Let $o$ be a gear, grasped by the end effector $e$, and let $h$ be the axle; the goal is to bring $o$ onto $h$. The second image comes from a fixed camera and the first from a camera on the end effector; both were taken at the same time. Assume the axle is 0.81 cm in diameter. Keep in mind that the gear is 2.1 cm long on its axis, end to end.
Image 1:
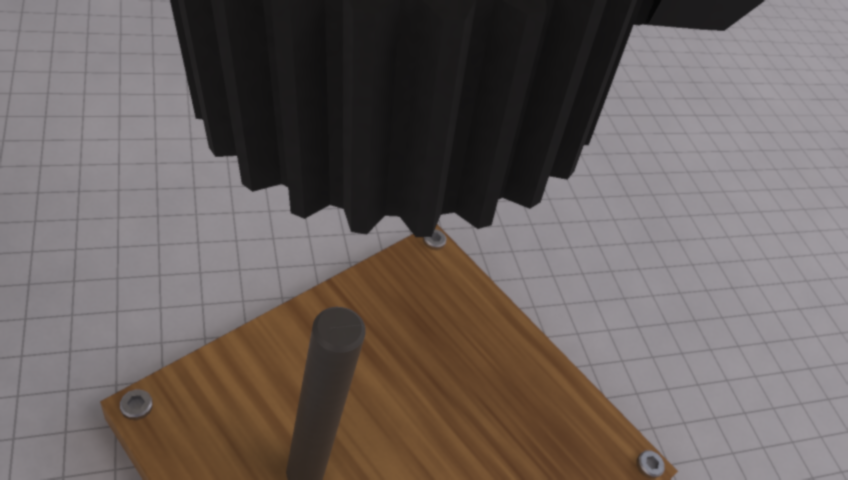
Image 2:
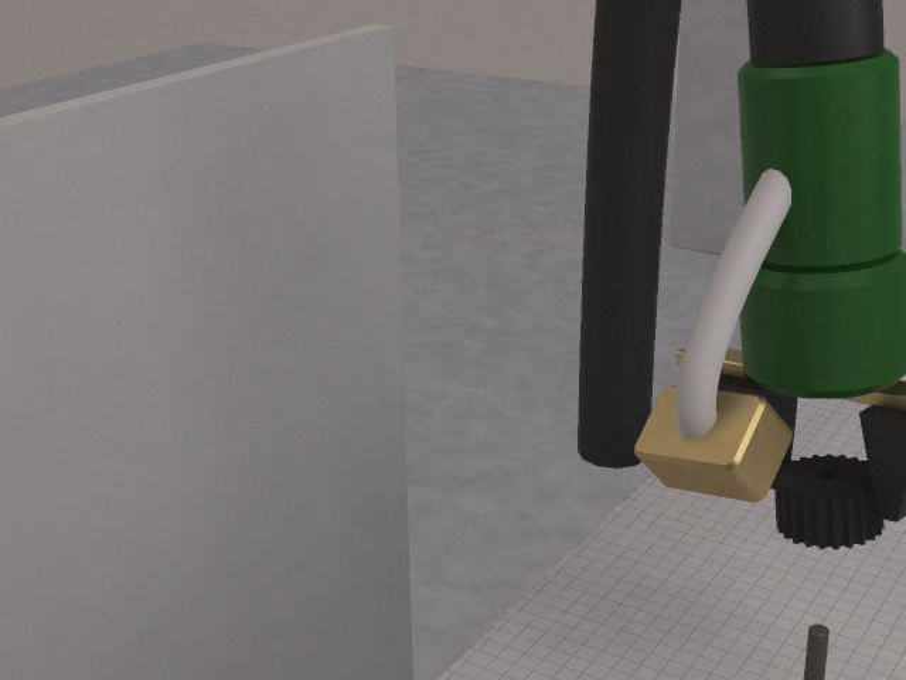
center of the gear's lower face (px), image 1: (397, 82)
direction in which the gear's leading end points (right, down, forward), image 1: [-0.09, 0.62, 0.78]
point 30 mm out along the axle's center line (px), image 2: (825, 563)
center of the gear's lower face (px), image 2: (829, 525)
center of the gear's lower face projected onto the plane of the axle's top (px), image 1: (339, 326)
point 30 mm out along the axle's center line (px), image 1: (371, 193)
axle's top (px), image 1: (339, 326)
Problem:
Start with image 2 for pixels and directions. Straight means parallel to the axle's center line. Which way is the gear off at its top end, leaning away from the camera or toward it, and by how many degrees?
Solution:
Away from the camera, 3°
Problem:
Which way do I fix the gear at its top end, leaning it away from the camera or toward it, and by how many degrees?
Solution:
Toward the camera, 3°
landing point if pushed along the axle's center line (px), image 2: (819, 628)
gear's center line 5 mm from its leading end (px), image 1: (401, 40)
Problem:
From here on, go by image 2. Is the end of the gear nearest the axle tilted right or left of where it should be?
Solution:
right
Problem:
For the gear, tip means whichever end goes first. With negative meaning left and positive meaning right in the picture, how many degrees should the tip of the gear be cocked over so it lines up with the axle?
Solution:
-7°
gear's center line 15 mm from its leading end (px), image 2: (828, 490)
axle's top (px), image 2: (819, 628)
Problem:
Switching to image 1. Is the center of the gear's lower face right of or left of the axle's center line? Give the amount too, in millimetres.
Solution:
0.0 mm
